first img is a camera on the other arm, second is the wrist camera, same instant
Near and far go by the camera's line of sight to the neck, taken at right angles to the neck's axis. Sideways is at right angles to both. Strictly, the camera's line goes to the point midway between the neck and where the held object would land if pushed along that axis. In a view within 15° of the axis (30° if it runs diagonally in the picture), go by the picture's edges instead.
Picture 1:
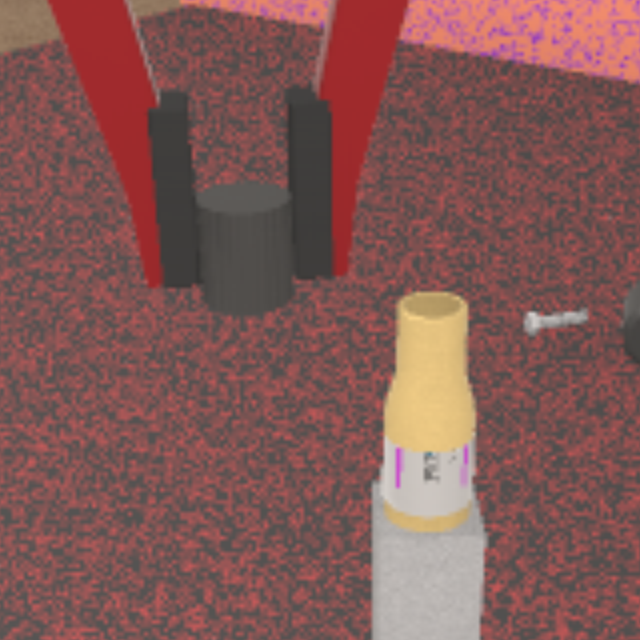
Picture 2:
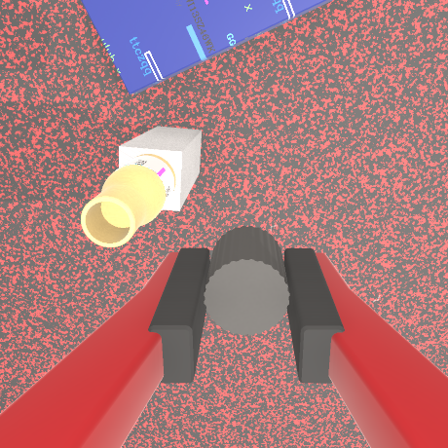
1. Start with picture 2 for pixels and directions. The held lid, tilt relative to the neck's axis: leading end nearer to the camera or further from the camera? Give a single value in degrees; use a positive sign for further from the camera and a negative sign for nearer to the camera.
0
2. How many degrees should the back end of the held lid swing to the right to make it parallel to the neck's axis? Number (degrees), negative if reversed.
0
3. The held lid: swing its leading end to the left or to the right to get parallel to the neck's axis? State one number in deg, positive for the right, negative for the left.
0
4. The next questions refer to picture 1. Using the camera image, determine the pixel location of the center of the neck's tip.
(432, 305)
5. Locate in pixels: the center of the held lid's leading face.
(248, 296)
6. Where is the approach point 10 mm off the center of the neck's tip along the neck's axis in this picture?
(434, 258)
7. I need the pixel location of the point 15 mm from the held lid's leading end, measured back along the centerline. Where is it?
(244, 226)
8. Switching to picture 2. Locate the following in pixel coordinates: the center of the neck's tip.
(107, 222)
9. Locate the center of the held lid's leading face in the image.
(247, 258)
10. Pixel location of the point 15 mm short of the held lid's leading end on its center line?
(246, 285)
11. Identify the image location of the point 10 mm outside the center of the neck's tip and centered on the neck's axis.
(94, 236)
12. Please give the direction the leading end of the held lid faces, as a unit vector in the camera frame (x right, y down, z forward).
[-0.01, -0.29, 0.96]
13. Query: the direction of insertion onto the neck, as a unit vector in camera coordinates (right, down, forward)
[-0.01, -0.29, 0.96]
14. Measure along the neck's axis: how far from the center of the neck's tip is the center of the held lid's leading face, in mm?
0.2 mm
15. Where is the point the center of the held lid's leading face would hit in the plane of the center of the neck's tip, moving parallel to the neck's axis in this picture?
(247, 258)
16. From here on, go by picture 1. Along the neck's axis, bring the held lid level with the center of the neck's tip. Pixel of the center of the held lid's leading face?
(248, 296)
